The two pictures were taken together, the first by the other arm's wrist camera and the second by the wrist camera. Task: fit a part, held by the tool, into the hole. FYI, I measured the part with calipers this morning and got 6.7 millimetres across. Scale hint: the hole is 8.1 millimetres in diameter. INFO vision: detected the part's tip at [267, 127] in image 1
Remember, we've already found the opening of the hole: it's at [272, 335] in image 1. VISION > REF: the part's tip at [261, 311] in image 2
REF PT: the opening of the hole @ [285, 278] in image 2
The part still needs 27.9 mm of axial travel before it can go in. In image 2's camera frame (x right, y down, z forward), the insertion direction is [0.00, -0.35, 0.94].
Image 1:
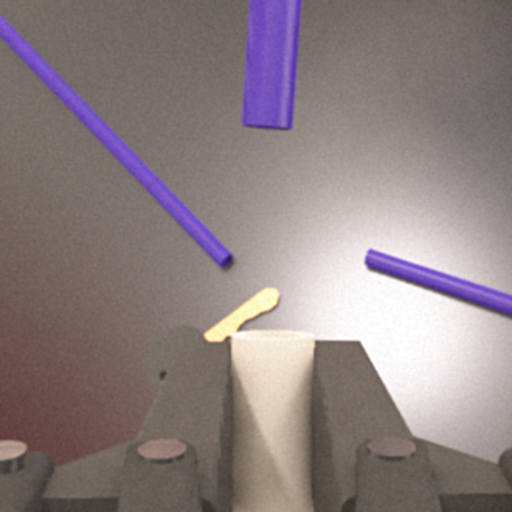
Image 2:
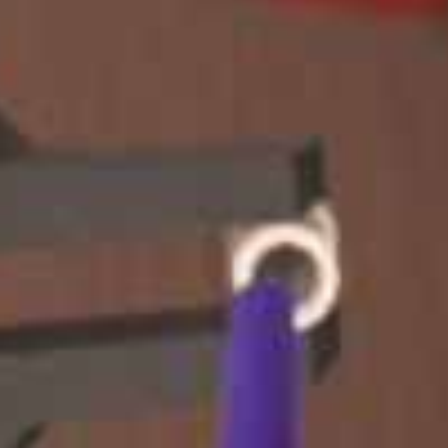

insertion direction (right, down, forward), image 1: [-0.01, 0.99, 0.15]

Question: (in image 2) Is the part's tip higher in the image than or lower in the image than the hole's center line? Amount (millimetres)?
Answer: higher, 0.6 mm
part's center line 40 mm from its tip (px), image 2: [258, 411]
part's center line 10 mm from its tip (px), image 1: [272, 48]
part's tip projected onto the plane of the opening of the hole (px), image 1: [266, 337]
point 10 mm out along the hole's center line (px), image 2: [288, 291]

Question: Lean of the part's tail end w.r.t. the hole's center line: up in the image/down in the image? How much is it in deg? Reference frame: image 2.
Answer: down, 4°

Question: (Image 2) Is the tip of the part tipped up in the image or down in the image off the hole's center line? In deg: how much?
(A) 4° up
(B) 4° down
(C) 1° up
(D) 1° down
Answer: A
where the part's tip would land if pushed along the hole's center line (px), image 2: [255, 273]

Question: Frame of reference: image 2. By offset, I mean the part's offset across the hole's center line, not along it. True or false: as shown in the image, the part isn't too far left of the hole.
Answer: False

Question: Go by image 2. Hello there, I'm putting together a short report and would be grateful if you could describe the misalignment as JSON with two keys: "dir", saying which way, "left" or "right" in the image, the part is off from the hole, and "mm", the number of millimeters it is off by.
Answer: {"dir": "left", "mm": 3.4}

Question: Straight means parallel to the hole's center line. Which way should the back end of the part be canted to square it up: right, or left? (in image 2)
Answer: It should be canted right.

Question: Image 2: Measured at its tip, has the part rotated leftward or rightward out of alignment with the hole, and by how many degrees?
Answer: Rightward, 2°
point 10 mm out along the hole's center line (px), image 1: [273, 263]
